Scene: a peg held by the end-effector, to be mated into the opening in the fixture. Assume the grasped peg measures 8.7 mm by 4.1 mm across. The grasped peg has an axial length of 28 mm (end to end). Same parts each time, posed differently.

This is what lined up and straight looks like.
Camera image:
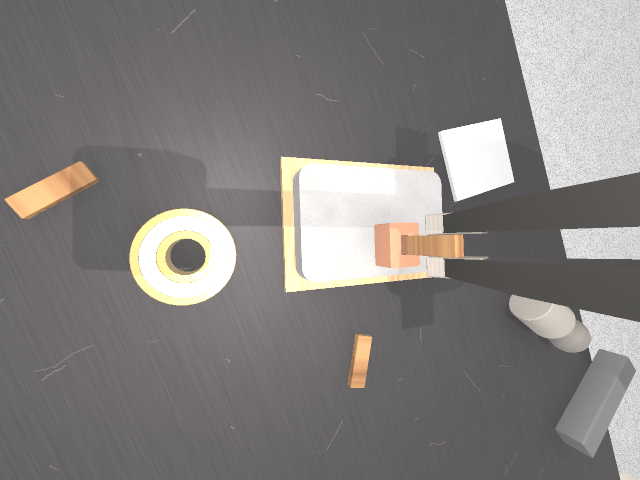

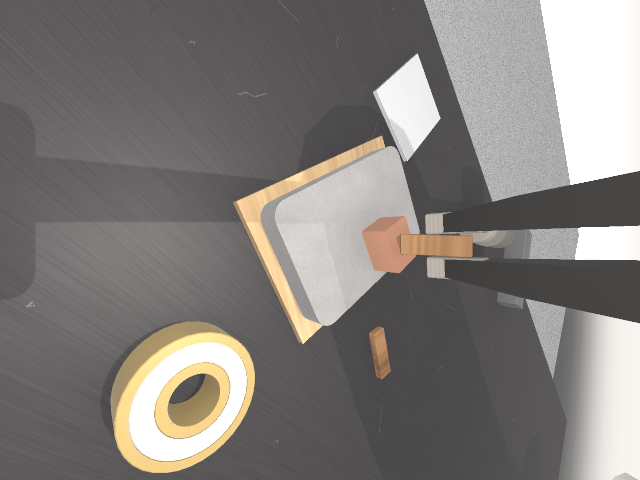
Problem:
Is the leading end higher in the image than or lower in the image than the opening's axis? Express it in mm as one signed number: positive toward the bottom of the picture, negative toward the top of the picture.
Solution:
-0.3
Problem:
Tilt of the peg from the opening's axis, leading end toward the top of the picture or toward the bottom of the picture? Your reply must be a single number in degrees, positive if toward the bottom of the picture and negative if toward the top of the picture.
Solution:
-1
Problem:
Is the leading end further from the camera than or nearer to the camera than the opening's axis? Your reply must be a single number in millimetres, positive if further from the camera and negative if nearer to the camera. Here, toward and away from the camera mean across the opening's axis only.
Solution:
-2.9
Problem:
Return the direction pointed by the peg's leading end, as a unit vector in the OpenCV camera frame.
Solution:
[-0.91, -0.03, 0.42]
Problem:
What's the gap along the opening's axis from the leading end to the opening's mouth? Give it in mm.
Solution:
1.4 mm
